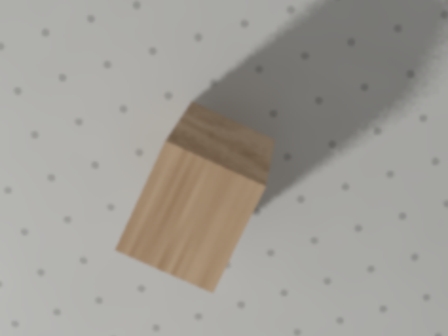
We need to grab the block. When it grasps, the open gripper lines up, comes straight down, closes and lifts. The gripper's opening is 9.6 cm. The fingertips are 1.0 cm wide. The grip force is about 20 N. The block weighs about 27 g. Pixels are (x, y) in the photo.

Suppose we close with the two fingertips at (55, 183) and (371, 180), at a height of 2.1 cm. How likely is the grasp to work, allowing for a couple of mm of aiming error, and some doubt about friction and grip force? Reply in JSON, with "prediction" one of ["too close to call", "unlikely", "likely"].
{"prediction": "likely"}
